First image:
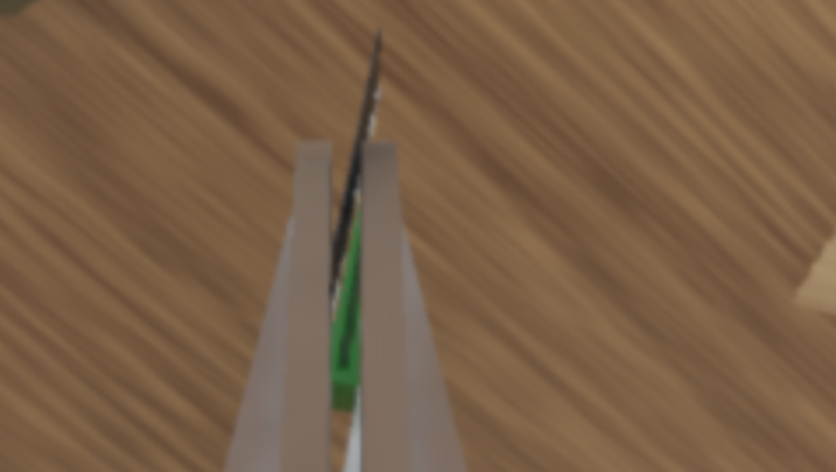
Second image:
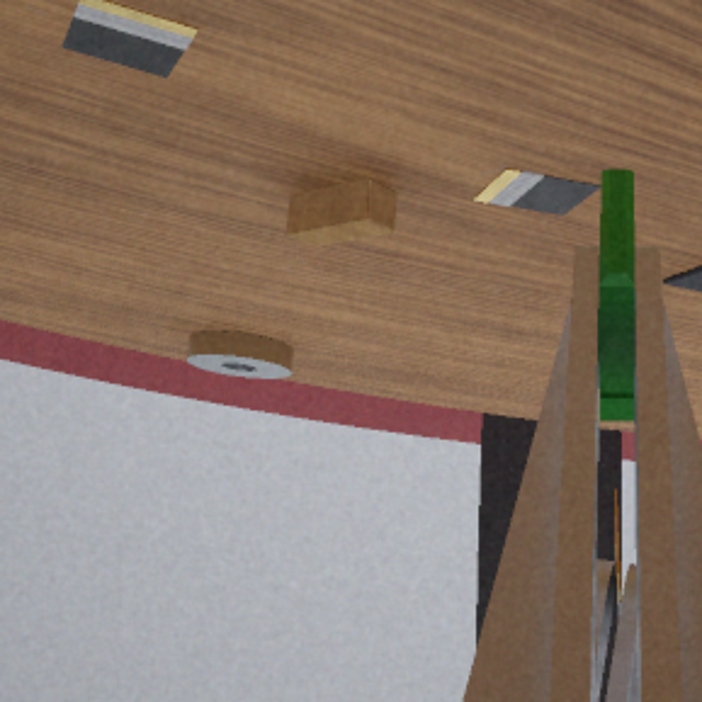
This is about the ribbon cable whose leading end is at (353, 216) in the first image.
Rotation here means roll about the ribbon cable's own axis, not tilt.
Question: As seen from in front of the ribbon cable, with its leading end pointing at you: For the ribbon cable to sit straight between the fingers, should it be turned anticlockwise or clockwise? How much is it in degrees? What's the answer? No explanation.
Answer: 11 degrees clockwise
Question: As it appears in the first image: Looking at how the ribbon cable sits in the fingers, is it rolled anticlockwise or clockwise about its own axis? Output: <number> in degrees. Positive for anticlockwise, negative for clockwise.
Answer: -11
